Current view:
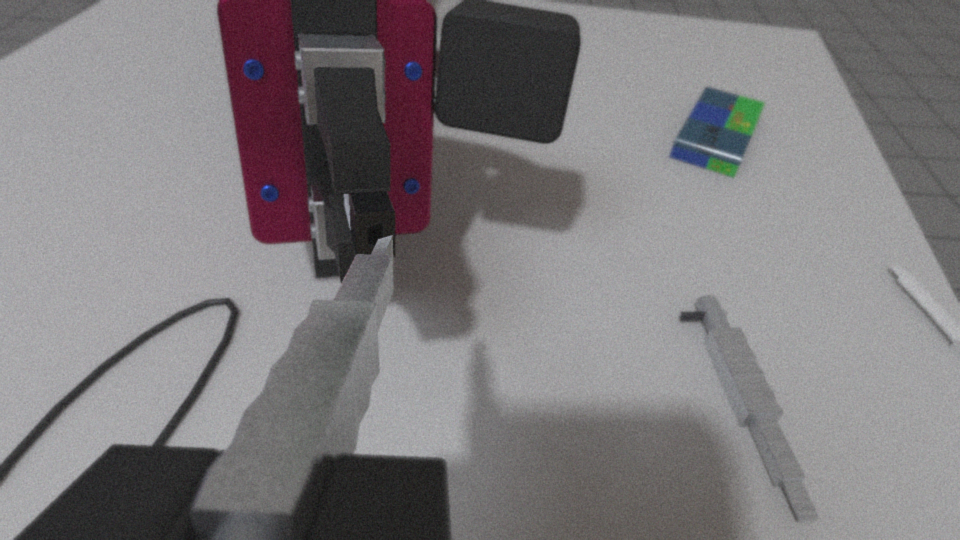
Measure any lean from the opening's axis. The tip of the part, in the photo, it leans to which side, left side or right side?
right

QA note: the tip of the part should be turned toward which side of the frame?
Left

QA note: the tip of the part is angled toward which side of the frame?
Right

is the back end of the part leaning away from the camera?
no

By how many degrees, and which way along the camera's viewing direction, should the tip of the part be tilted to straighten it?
12° toward the camera

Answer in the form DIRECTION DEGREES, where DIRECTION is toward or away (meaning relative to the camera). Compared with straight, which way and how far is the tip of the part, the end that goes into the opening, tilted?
away 12

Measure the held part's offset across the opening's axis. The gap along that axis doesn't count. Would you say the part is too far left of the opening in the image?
No

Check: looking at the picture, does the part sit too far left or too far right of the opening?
Too far right

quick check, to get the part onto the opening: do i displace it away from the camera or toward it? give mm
away from the camera, 3.5 mm

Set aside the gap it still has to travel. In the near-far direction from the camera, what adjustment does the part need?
Move it farther from the camera.

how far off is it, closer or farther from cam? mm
closer, 3.5 mm
